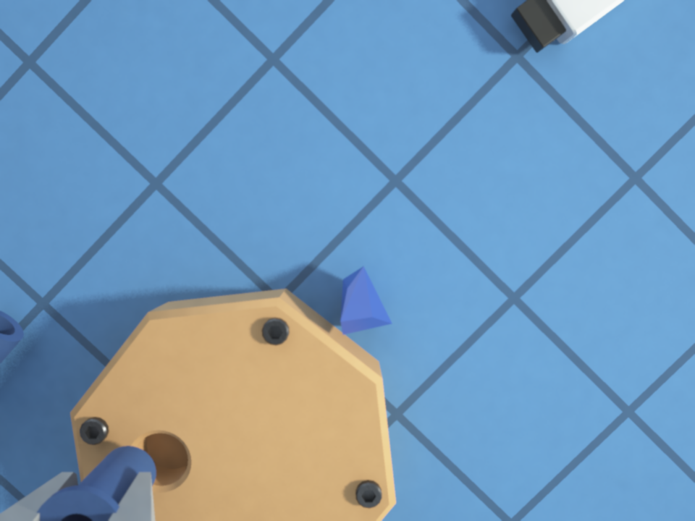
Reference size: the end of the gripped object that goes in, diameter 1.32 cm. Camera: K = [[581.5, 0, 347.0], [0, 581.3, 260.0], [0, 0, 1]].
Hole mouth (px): (159, 461)
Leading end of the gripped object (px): (128, 472)
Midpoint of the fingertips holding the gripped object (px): (111, 494)
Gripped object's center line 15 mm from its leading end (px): (102, 503)
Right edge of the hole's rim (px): (186, 461)
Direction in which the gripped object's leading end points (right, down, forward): [0.00, -0.08, 1.00]

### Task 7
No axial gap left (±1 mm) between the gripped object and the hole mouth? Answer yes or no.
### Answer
No
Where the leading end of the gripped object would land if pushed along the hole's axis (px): (134, 465)

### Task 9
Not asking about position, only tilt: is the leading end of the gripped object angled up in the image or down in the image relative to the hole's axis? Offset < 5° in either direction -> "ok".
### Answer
ok

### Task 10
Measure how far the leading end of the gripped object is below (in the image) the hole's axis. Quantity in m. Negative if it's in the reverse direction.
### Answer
0.0009
